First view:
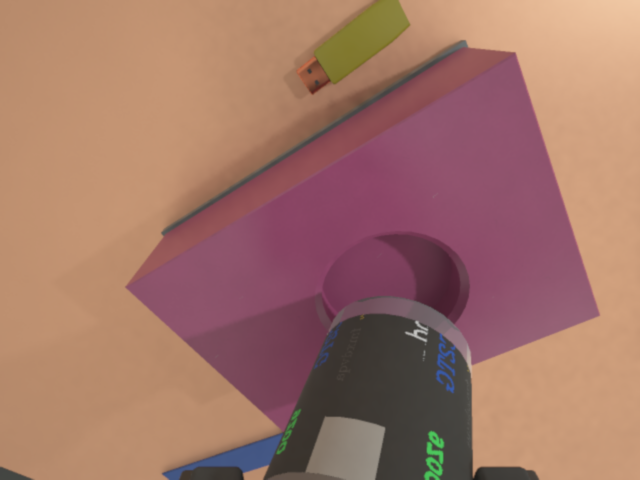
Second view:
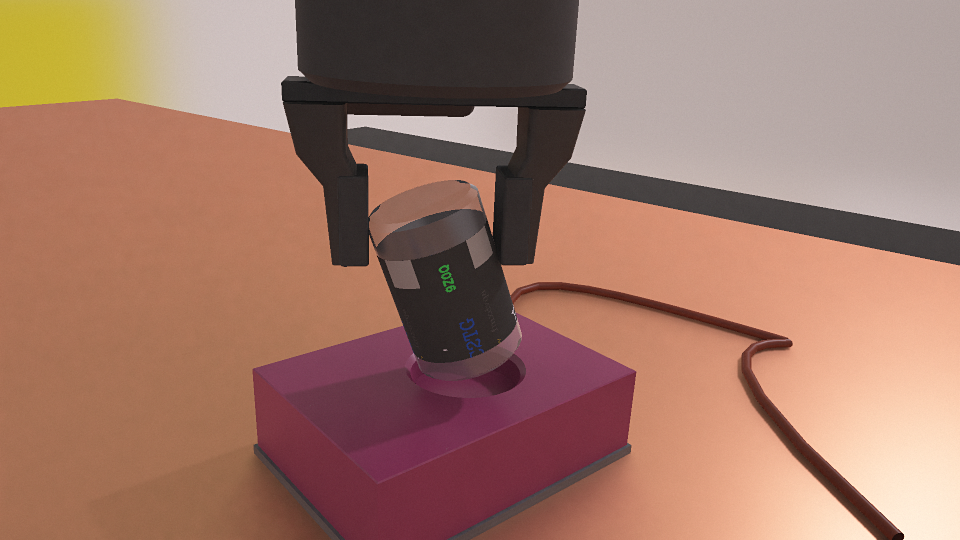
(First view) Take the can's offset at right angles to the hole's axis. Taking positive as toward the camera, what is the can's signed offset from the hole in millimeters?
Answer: -8 mm
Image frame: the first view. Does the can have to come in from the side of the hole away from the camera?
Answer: Yes
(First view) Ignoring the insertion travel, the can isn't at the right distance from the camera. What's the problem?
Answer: It's too far from the camera.
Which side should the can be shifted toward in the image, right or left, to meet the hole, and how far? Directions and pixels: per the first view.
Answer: Right, 2 mm
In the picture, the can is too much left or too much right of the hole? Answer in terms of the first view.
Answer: Too much left
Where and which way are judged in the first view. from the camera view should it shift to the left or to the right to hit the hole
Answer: to the right
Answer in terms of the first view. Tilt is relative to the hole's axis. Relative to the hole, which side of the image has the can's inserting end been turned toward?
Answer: Right
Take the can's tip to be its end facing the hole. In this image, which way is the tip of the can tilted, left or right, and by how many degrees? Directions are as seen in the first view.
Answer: Right, 18 degrees
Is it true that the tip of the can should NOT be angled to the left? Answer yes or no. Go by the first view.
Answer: no
